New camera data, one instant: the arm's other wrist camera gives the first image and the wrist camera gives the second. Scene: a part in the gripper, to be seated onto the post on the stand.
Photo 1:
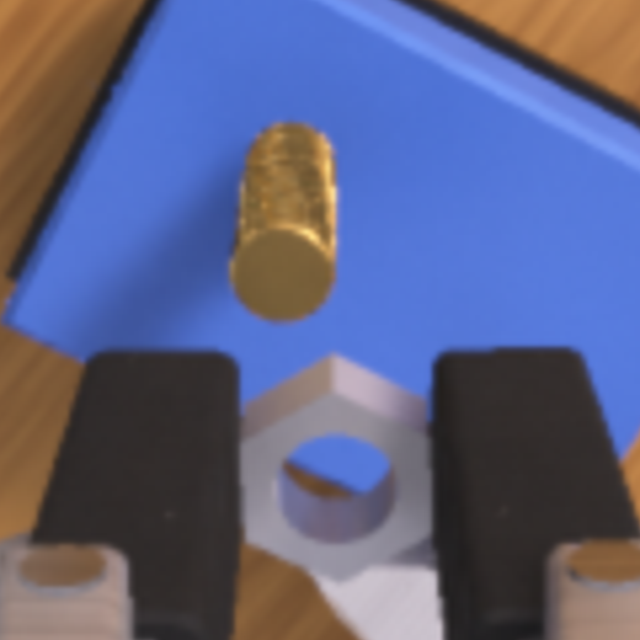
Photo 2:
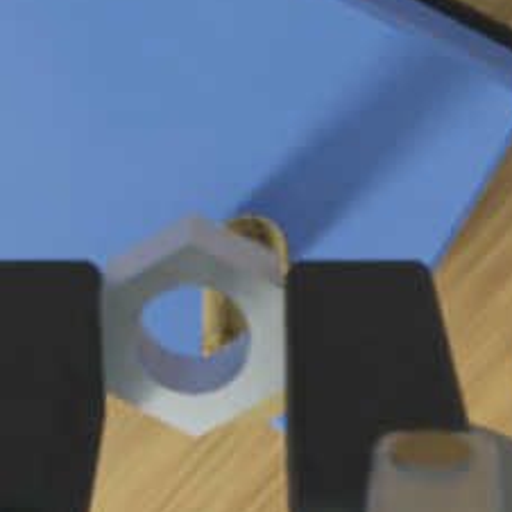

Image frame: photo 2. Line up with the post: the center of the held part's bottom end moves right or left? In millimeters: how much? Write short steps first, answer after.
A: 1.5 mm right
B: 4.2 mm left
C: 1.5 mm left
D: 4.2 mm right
Leading end at (195, 304), post at (247, 384)
Gap along the axis ≈ 8.0 mm
Pushed straight on, it lands at (198, 264)
Its miss has a component of 53.4 px left
Scale that way ≈ 12.72 px/mm
Offset = 53.4 / 12.72 = 4.2 mm
Answer: D
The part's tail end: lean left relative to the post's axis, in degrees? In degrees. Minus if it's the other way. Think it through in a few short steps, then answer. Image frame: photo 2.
Leading end at (195, 304)
10 mm back along its center line: (191, 360)
If it were straight, that would be at (191, 360)
The difference has a component of 0.0 px left
At about 14.53 px/mm, that's 0.0 / 14.53 = 0.0 mm
Its tail end leans asin(0.0 / 10) = 0° that way
Answer: 0
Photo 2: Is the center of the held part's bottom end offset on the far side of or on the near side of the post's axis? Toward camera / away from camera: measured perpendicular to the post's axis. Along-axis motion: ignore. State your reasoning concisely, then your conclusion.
Photo 2: leading end at (195, 304), post at (247, 384)
Photo 1: leading end at (335, 447), post at (282, 275)
Let g be the gap along the axis, d the offset away from photo 2's camera, and s the offset to the right in photo 2
s ≈ -4.2 mm
In photo 2 it looks -5.8 mm out along the axis: 0.42 g + 0.91 d + 0.03 s = -5.8
In photo 1 it looks 11.9 mm out along the axis: 0.34 g - 0.94 d + 0.04 s = 11.9
Solving: g = 8.0 mm, d = -9.9 mm
Answer: near side
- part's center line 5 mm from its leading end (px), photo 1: (336, 478)
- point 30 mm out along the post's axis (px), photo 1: (269, 451)
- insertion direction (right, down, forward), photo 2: [0.00, -0.23, 0.97]
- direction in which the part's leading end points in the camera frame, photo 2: [0.00, -0.23, 0.97]
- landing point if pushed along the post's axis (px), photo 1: (335, 401)
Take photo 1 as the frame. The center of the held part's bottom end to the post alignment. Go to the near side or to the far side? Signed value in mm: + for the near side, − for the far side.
+10.0
